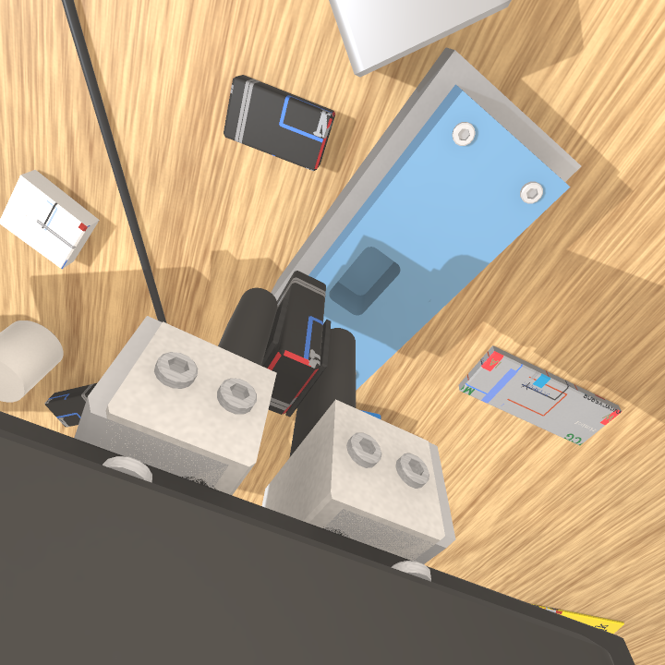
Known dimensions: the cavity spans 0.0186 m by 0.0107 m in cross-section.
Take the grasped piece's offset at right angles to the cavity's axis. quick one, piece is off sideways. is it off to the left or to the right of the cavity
to the left

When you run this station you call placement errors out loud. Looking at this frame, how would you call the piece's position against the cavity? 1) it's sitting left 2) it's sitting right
1

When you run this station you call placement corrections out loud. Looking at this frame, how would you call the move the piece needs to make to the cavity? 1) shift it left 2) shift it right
2

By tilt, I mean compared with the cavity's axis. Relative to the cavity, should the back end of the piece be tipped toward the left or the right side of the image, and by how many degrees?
Toward the left side, 7 degrees

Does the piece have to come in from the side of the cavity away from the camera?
Yes

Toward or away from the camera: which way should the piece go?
Toward the camera

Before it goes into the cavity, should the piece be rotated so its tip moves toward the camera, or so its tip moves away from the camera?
It should be rotated so its tip moves away from the camera.

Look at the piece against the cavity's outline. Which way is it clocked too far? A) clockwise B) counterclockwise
B
